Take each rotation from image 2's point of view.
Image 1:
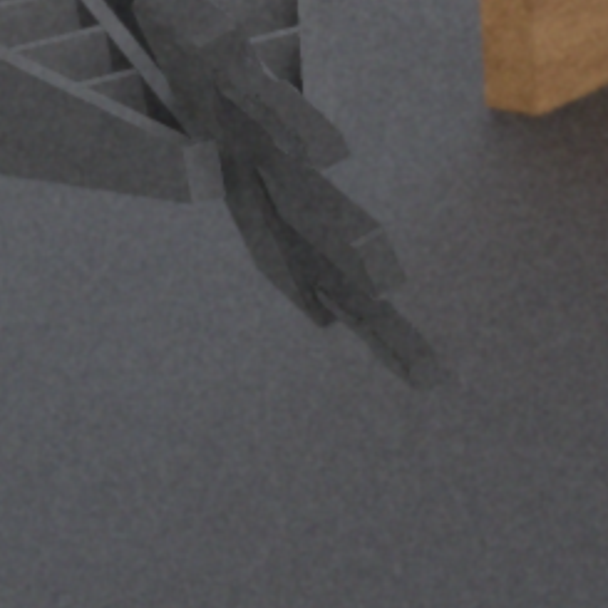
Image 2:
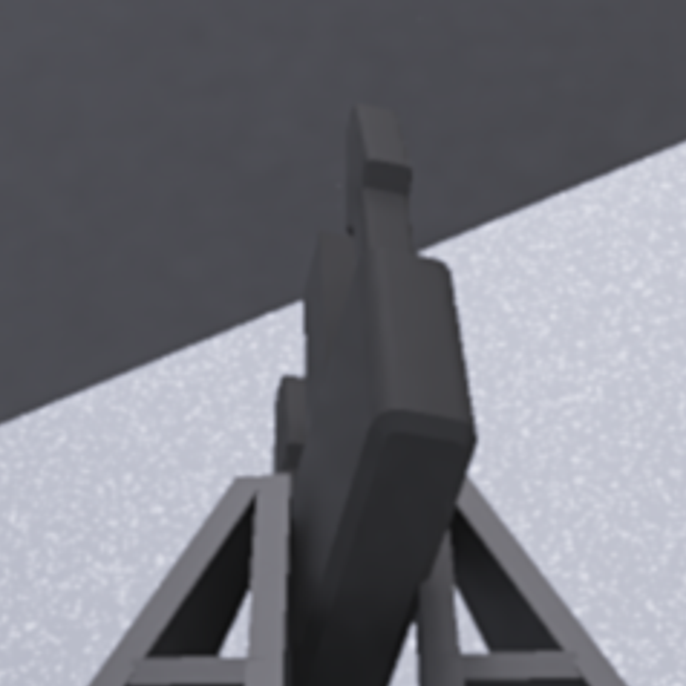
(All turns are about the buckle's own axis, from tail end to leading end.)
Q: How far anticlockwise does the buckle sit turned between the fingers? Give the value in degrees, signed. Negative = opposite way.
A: -15
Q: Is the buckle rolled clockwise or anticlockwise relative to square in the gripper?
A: clockwise
